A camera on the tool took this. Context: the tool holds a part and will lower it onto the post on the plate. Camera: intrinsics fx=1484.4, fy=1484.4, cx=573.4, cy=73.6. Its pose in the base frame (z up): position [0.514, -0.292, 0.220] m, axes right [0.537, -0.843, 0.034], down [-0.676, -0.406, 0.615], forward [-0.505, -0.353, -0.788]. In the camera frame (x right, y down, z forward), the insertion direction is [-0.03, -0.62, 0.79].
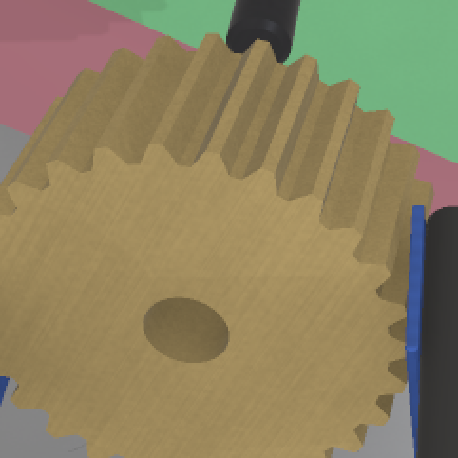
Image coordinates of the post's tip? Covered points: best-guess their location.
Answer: (257, 48)
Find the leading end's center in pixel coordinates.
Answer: (235, 208)
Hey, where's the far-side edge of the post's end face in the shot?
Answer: (253, 67)
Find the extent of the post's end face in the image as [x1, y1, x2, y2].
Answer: [232, 28, 283, 68]
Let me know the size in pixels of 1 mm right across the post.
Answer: 7.5
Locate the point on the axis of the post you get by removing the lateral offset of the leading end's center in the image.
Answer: (223, 202)
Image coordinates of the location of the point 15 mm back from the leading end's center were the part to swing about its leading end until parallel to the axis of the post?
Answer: (215, 300)
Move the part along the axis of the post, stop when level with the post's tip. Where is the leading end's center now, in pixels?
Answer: (268, 53)
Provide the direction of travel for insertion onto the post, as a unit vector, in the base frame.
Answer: [0.00, 0.00, -1.00]
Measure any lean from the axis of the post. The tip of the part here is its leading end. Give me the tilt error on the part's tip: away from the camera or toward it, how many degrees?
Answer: Away from the camera, 4°
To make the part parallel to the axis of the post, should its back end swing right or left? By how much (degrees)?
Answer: 6° right
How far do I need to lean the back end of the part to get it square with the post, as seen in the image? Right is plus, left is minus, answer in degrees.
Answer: 6°
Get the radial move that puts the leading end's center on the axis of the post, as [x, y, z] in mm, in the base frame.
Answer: [0.1, 1.6, 0.0]
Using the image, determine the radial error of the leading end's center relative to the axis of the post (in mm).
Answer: 1.6
